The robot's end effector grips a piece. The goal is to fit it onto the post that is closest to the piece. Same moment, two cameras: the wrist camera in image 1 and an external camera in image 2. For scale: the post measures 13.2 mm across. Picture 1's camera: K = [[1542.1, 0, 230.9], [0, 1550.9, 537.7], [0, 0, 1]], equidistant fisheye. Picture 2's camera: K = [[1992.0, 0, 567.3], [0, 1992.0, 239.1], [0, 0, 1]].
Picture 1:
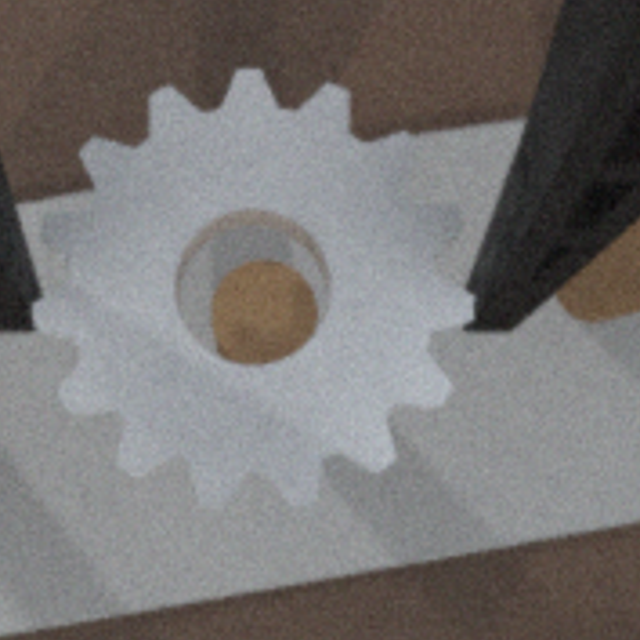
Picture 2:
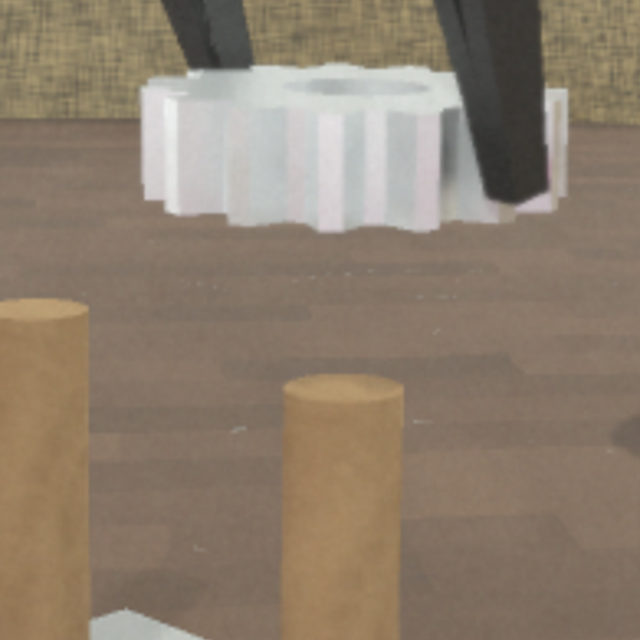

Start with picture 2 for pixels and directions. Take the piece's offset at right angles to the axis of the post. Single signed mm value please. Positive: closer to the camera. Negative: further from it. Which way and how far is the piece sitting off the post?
1.5
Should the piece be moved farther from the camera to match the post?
Yes
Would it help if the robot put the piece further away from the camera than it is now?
Yes
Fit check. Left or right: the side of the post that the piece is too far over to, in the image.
Right
